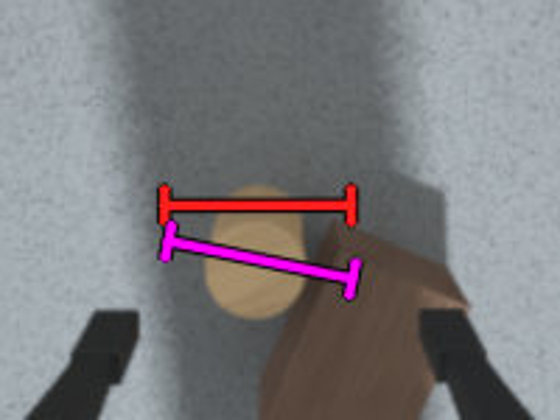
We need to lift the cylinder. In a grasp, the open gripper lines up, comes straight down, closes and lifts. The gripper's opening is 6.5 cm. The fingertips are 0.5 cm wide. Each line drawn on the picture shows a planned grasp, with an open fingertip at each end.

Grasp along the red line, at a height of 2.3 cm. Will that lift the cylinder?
No
